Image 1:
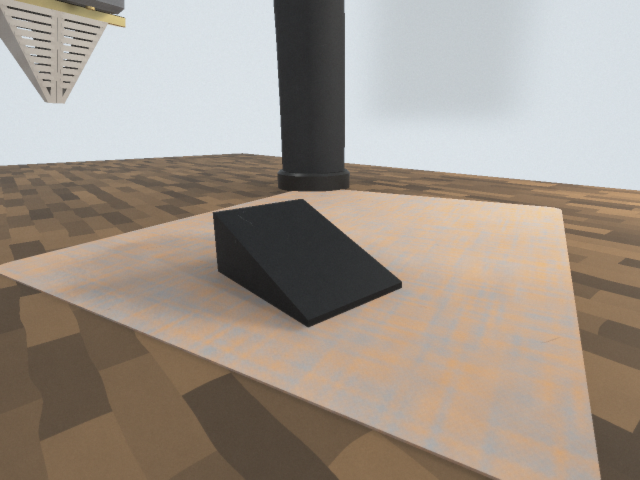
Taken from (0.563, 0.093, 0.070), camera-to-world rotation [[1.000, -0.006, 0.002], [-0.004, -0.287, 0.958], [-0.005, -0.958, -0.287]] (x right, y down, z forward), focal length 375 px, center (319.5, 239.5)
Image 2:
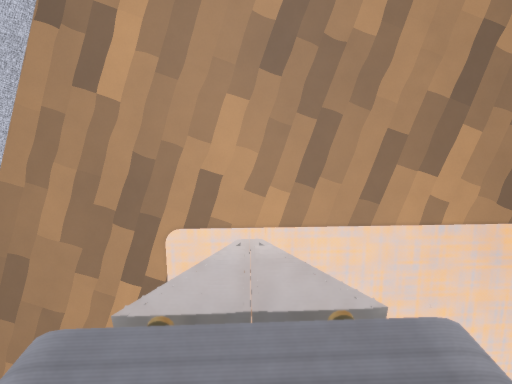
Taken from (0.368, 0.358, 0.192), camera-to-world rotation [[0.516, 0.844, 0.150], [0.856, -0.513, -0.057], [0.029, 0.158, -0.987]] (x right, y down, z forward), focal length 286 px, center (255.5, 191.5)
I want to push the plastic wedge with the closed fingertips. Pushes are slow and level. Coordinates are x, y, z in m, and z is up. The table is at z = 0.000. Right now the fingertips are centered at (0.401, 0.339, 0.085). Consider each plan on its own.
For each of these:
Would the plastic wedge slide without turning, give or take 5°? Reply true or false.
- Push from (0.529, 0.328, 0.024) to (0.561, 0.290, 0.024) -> false
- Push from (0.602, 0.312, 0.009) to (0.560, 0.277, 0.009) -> true
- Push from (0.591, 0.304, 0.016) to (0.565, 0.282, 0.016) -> true
